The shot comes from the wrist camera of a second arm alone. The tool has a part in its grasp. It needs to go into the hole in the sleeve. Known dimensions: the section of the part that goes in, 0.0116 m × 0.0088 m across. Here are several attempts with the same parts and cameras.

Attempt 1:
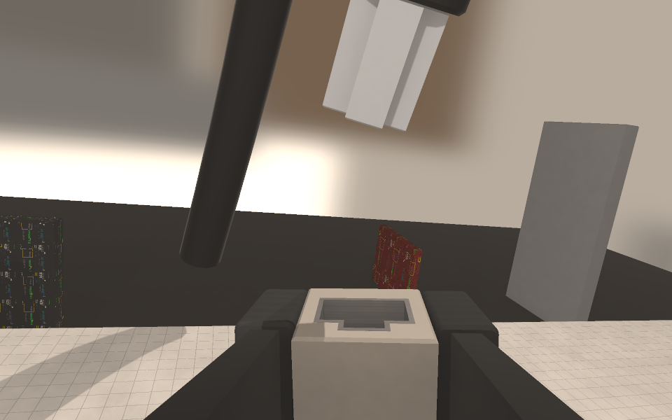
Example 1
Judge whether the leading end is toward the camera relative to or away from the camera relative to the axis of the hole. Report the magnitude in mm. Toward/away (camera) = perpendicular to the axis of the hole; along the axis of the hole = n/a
5.0 mm away

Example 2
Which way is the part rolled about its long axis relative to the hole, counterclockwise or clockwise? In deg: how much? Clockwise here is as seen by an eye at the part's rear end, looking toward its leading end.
0 degrees

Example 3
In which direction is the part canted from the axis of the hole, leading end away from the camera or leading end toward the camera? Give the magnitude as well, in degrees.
18 degrees away

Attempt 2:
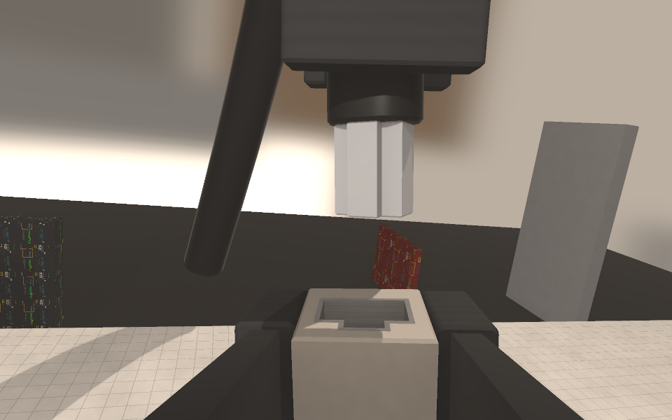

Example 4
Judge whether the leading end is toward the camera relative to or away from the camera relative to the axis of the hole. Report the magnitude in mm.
14.7 mm away

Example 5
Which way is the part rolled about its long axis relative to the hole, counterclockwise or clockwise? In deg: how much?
22 degrees clockwise

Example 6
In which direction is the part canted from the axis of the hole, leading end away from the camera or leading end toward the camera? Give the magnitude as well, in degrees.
4 degrees toward

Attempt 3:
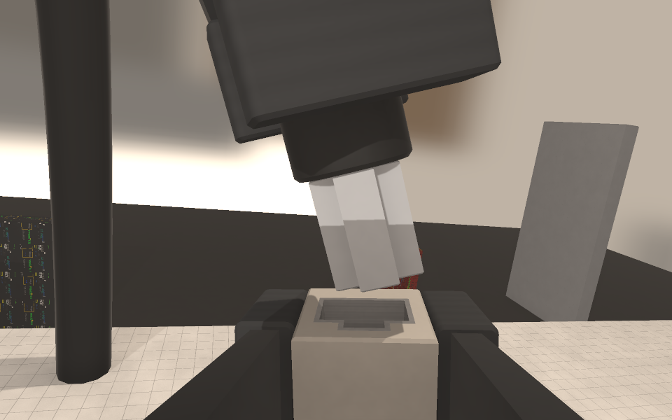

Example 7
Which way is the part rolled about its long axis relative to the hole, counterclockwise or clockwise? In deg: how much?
0 degrees

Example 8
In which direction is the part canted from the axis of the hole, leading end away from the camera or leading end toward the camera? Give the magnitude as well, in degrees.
0 degrees

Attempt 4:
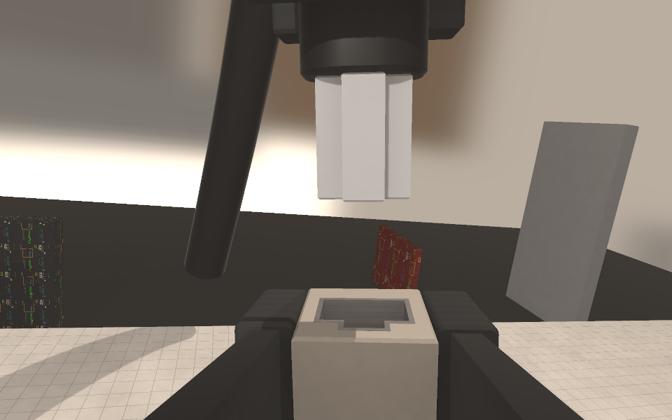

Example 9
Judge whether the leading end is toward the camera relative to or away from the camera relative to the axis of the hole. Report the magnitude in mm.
0.0 mm

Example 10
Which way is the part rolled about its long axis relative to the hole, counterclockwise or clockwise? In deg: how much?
0 degrees

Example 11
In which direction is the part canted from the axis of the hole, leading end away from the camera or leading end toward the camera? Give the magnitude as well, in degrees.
0 degrees

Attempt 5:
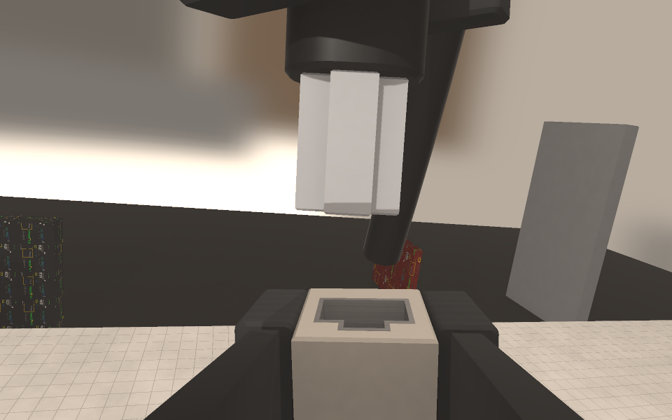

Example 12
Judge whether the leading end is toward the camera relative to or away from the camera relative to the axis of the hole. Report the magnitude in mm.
6.1 mm toward

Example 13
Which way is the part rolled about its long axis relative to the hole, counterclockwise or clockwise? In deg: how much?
3 degrees counterclockwise

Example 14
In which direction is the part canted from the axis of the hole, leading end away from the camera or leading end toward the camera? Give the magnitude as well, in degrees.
4 degrees toward

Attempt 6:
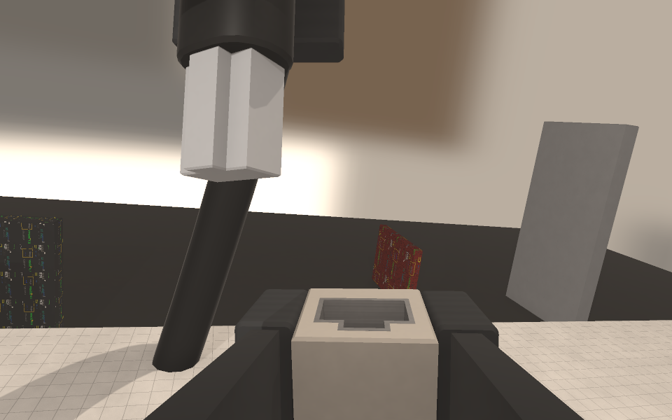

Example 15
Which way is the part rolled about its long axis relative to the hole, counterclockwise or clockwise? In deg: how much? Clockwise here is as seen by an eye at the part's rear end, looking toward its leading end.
26 degrees clockwise

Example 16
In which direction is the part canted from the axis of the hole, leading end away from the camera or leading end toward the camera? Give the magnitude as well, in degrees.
15 degrees toward

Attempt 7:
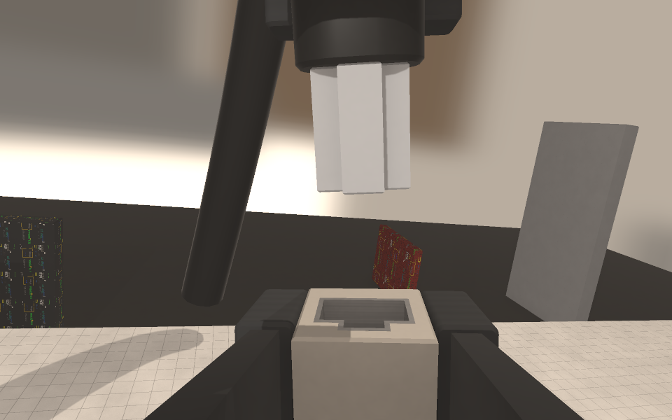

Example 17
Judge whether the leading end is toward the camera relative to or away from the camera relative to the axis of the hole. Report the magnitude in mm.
0.0 mm

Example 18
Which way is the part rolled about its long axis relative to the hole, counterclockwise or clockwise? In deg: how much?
0 degrees

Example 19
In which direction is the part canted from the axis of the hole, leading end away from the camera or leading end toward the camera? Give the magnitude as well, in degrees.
3 degrees away
